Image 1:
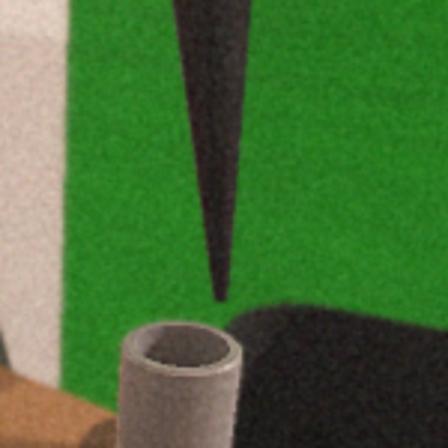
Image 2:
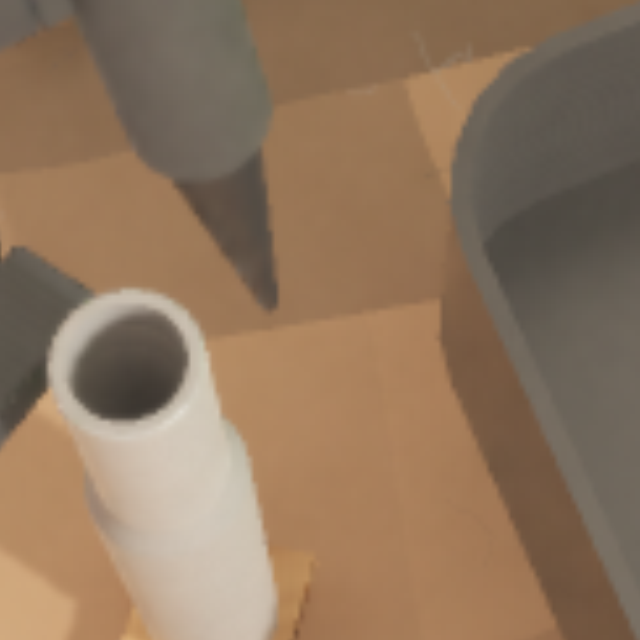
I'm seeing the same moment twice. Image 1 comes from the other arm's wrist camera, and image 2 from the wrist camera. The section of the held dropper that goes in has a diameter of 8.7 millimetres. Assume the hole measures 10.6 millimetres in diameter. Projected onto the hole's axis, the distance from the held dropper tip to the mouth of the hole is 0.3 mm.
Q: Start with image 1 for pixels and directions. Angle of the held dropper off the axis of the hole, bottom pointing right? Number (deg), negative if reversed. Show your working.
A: Bottom at (220, 300)
30 mm back along its center line: (213, 47)
If it were straight, that would be at (249, 45)
The difference has a component of 35.3 px left
At about 9.51 px/mm, that's 35.3 / 9.51 = 3.7 mm
Its back end leans asin(3.7 / 30) = 7° that way, so its bottom points right
Answer: 7

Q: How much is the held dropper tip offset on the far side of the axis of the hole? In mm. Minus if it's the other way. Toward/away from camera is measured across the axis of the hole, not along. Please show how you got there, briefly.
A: Image 1: bottom at (220, 300), hole at (181, 345)
Image 2: bottom at (269, 302), hole at (126, 362)
Let g be the gap along the axis, d the offset away from image 1's camera, and s the offset to the right in image 1
s ≈ 4.0 mm
In image 1 it looks 5.9 mm out along the axis: 0.9 g + 0.45 d - 0.01 s = 5.9
In image 2 it looks 13.2 mm across the axis (right is positive): 0.94 d + 0.34 s = 13.2
Solving: g = 0.3 mm, d = 12.6 mm
Answer: 12.6

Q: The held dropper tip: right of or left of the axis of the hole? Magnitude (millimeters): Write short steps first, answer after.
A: Bottom at (220, 300), hole at (181, 345)
Gap along the axis ≈ 0.3 mm
Pushed straight in, it lands at (220, 302)
Its miss has a component of 34.3 px right
Scale that way ≈ 8.65 px/mm
Offset = 34.3 / 8.65 = 4.0 mm
Answer: 4.0 mm right

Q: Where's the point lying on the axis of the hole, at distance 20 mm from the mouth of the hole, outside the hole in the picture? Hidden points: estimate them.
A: (197, 172)

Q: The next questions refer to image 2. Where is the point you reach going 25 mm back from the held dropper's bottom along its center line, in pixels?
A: (225, 186)

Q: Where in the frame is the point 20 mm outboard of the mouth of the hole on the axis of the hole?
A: (102, 293)

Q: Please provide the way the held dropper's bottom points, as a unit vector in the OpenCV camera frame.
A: [0.01, 0.48, 0.88]

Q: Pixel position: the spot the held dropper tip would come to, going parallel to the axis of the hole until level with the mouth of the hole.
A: (269, 303)
